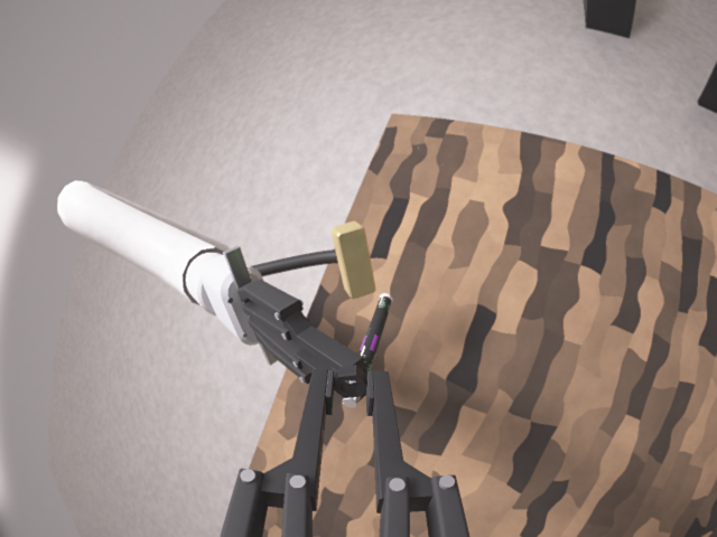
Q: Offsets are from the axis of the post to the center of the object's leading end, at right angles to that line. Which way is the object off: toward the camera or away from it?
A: Toward the camera, 26 mm.
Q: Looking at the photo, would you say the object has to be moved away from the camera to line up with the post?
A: Yes
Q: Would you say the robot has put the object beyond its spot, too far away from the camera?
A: No
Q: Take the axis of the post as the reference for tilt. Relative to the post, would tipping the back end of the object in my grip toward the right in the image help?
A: No
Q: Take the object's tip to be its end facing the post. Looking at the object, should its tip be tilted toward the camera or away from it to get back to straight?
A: toward
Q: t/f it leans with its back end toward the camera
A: true
